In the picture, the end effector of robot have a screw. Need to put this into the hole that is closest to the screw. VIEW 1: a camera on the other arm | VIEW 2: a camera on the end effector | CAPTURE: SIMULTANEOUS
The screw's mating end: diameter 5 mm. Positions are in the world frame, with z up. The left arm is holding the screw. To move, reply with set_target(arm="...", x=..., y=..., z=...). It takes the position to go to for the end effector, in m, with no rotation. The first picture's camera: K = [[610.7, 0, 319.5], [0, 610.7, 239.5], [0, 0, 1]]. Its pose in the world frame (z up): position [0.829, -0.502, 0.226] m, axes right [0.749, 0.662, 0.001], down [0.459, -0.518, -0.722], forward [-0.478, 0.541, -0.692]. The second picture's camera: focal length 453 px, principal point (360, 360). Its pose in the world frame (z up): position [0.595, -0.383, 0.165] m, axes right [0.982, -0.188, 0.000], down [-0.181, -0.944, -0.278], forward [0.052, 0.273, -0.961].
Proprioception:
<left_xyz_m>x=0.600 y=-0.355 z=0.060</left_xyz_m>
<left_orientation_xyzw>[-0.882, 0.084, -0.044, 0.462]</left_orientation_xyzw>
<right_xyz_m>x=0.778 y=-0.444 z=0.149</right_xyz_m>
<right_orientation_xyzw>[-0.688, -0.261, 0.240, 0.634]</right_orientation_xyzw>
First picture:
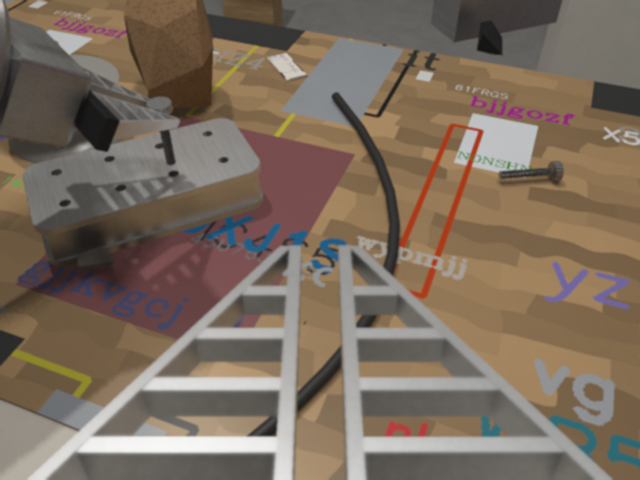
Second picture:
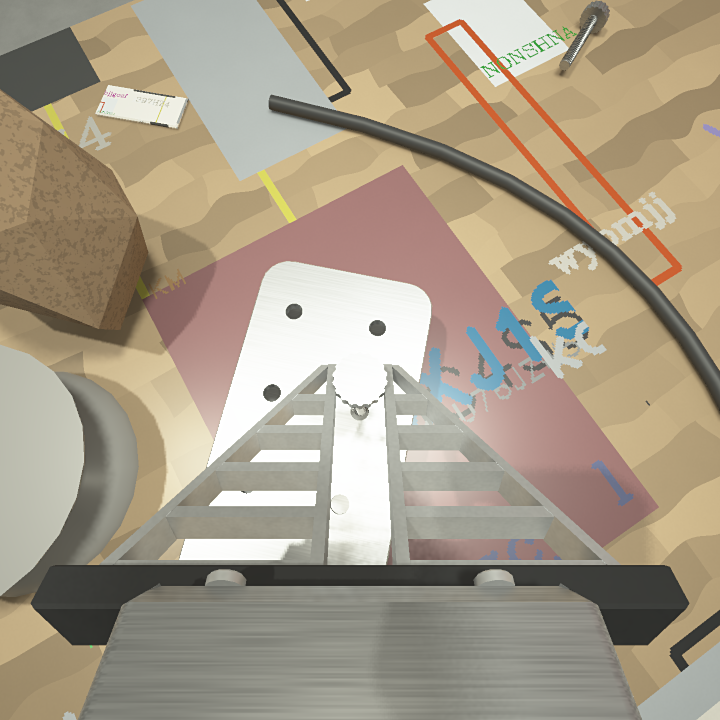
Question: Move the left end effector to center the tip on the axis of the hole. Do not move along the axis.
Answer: set_target(arm="left", x=0.600, y=-0.355, z=0.060)
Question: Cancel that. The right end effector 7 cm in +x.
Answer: set_target(arm="right", x=0.848, y=-0.444, z=0.149)
